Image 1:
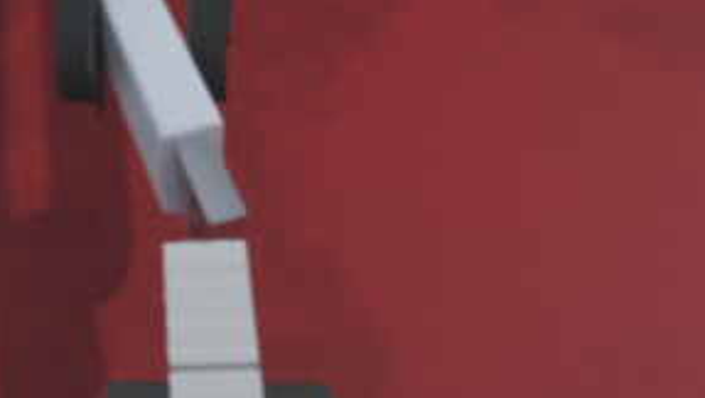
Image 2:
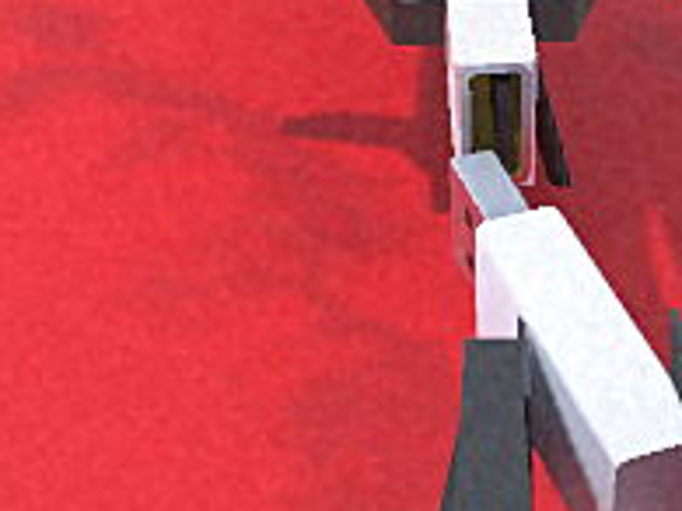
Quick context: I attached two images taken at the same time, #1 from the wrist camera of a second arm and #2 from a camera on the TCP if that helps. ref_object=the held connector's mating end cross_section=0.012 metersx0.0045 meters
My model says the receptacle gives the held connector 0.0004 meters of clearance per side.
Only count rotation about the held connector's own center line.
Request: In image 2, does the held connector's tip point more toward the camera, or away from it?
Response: away

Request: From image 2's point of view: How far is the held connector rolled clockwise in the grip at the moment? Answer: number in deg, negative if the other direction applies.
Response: 0.2

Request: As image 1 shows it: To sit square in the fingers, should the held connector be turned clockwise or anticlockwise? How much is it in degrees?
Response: 0.2° clockwise
